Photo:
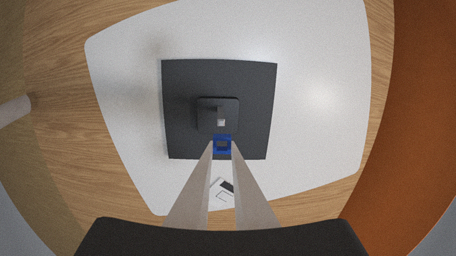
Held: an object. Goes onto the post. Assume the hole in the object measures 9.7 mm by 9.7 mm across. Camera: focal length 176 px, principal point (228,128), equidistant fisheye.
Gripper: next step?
Swing the object's tail end 2° away from the viewer, pivoting on its leading end. Move the object 2 mm toward the viewer. Then guide it straight on.
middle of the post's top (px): (221,123)
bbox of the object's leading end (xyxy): [213, 133, 231, 149]
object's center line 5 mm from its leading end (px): (222,144)
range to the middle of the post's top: 20.2 cm
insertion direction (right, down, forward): [-0.06, -0.38, 0.92]
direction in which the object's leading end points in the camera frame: [-0.03, -0.35, 0.94]
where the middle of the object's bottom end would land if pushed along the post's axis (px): (221,124)
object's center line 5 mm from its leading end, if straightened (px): (222,144)
